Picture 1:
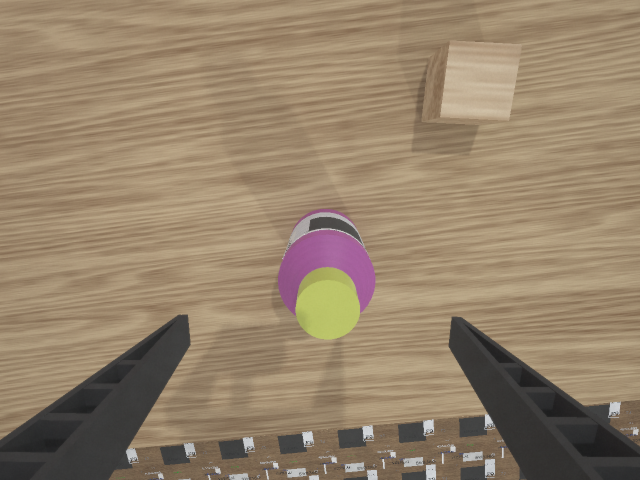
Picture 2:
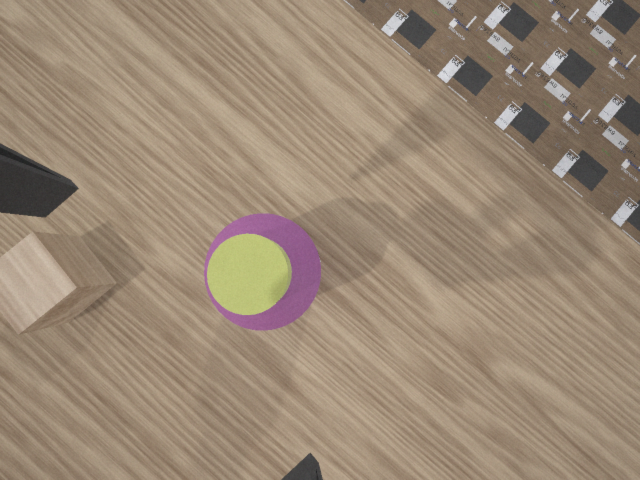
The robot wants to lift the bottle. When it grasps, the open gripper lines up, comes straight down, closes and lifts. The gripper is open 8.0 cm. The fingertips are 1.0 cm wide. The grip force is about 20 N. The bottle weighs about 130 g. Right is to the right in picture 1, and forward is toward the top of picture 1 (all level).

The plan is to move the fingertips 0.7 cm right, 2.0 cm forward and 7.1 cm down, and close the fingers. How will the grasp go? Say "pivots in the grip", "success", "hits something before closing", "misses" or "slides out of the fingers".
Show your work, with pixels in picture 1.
Open fingertips: (251, 221) and (416, 222)
Their height above the table: 8.4 cm
Way in: clear.
Between the pads: nothing. They close 0.7 cm to the side of it.
Answer: misses

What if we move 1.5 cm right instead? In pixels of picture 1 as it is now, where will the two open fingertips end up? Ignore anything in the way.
(237, 329) and (498, 331)

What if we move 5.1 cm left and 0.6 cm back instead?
(28, 348) and (284, 350)

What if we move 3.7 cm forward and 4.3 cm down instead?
(219, 192) and (420, 193)
